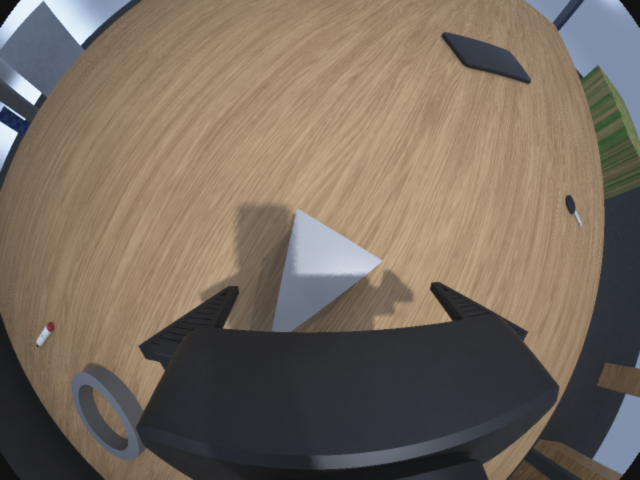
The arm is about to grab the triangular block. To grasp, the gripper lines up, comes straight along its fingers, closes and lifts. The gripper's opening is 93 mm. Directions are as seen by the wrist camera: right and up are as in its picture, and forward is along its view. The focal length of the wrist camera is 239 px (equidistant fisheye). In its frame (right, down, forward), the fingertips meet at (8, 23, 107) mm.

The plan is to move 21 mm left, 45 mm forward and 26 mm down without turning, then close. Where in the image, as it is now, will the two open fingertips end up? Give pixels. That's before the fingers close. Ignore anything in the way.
(233, 311) and (369, 312)

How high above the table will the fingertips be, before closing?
7 mm

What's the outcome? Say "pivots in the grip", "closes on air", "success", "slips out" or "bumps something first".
success

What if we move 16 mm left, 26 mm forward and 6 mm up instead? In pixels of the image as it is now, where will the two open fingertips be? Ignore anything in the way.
(227, 269) and (387, 268)

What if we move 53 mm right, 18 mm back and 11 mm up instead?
(359, 274) and (527, 263)

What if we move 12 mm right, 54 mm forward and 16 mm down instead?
(282, 297) and (411, 293)

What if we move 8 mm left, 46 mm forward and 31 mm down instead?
(252, 319) and (387, 317)

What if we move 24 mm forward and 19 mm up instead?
(252, 248) and (413, 247)

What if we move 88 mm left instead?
(113, 278) and (249, 288)

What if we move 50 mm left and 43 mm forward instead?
(193, 273) and (327, 275)
